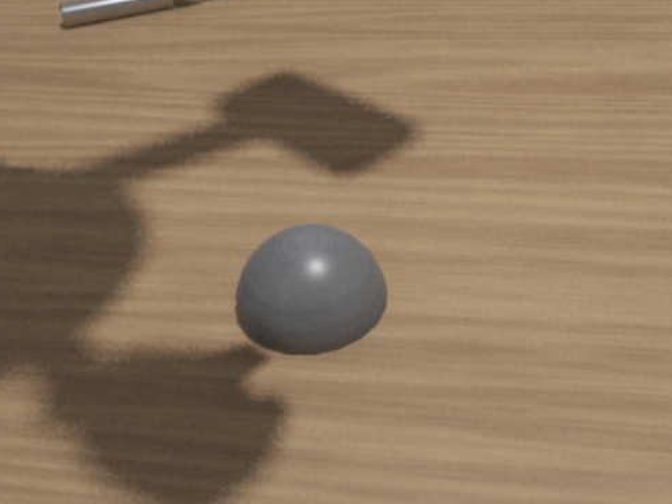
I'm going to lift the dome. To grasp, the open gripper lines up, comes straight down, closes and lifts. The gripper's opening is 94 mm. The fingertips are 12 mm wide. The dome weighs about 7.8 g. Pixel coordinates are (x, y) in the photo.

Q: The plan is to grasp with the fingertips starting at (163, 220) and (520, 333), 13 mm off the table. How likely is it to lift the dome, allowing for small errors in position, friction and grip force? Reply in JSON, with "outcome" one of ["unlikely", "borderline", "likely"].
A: {"outcome": "unlikely"}
